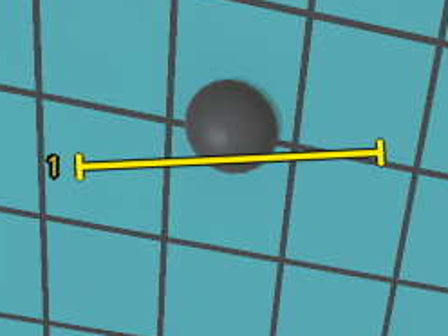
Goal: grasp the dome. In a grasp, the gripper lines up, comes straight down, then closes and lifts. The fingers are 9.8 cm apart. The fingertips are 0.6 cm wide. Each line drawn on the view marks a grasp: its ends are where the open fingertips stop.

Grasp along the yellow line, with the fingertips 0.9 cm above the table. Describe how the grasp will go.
It slips out of the fingers as they lift.
